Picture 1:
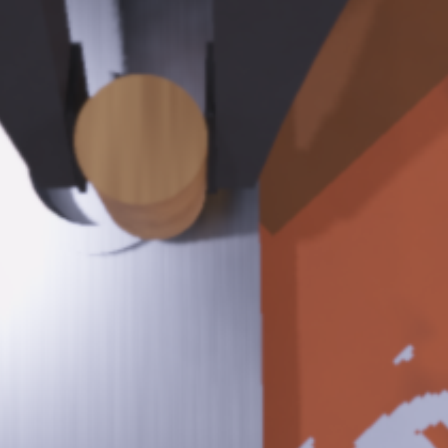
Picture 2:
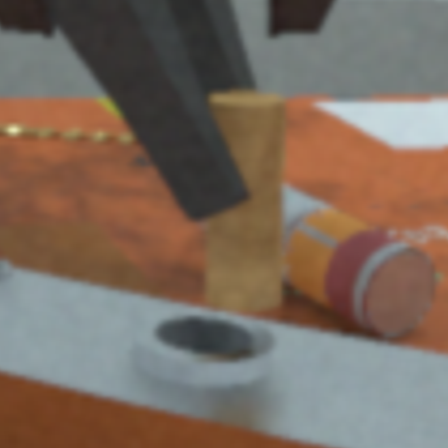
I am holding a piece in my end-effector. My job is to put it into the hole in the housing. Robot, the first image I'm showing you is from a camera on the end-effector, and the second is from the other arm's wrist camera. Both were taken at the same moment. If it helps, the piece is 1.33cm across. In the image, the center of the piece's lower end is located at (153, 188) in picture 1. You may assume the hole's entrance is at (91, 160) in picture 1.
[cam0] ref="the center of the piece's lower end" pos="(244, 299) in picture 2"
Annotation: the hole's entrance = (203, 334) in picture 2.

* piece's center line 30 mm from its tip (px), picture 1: (143, 148)
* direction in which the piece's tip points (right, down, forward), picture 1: [-0.03, 0.16, 0.99]
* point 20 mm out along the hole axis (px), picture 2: (212, 224)
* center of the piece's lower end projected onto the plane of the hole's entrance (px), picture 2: (241, 323)
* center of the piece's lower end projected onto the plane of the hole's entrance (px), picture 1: (155, 190)
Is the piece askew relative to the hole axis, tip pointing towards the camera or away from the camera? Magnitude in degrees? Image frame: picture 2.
towards, 3°
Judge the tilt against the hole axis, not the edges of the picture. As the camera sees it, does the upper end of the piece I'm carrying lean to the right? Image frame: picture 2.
No
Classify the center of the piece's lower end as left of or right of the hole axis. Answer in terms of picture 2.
right
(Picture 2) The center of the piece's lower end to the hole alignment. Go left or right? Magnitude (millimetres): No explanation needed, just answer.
left, 6.4 mm
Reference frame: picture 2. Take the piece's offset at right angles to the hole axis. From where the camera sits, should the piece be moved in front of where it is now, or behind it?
in front
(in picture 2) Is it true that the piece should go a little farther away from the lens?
No
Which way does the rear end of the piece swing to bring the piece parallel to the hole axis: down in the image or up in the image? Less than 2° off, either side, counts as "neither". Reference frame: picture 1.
down
